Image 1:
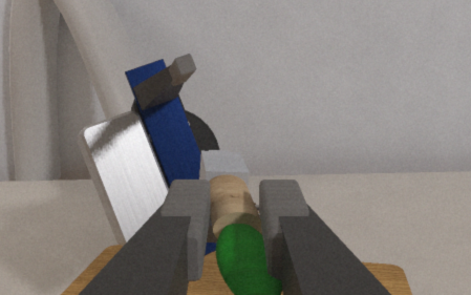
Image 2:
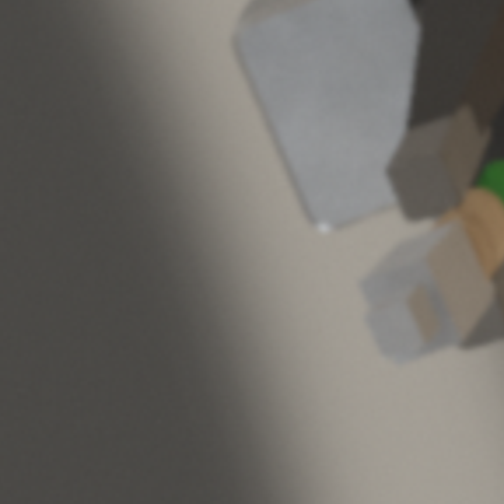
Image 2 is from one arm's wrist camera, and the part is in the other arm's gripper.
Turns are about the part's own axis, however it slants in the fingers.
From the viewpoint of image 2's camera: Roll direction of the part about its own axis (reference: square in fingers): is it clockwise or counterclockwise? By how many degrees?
Counterclockwise, 5°

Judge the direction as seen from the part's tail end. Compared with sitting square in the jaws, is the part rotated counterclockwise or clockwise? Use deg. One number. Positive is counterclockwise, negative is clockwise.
-5
